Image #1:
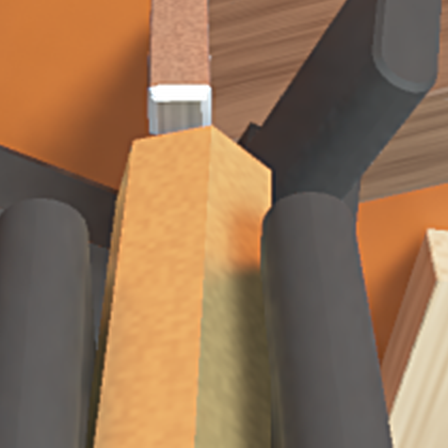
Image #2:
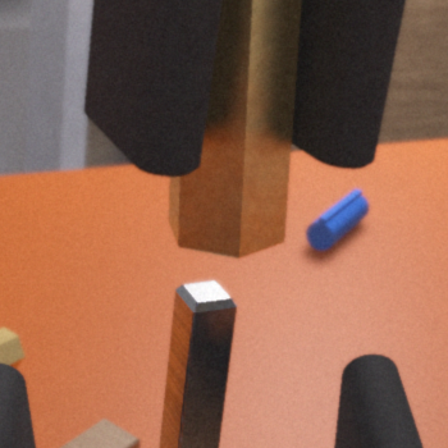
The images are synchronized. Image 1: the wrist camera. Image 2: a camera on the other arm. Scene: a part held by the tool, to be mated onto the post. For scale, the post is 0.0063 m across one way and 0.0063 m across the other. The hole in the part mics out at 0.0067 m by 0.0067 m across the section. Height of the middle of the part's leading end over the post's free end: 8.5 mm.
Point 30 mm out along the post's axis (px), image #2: (232,67)
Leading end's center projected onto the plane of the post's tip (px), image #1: (192,122)
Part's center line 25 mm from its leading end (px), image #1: (178,401)
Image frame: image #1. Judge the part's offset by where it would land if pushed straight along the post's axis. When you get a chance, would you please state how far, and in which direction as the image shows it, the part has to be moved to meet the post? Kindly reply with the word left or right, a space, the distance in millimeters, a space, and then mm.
left 1.2 mm
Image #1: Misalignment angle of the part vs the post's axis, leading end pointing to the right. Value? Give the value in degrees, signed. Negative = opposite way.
3
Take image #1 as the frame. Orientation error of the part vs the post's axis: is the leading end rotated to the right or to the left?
Right
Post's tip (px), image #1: (179,116)
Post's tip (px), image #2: (206,291)
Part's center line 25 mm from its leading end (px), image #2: (234,38)
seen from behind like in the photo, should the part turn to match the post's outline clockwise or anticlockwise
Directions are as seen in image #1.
anticlockwise
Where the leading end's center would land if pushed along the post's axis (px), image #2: (217,293)
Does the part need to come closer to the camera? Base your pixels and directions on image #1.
Yes.
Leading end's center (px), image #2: (225,233)
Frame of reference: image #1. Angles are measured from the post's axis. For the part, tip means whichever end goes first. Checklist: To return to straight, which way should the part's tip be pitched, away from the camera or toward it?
The tip should be pitched 2° toward the camera.
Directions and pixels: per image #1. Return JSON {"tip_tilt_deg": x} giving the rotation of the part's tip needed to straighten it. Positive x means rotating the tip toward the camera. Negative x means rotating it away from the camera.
{"tip_tilt_deg": 2}
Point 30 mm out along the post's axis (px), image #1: (180,364)
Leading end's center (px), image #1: (193,183)
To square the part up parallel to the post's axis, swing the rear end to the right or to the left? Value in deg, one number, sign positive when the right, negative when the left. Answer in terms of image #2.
4
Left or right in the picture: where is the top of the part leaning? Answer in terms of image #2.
Left
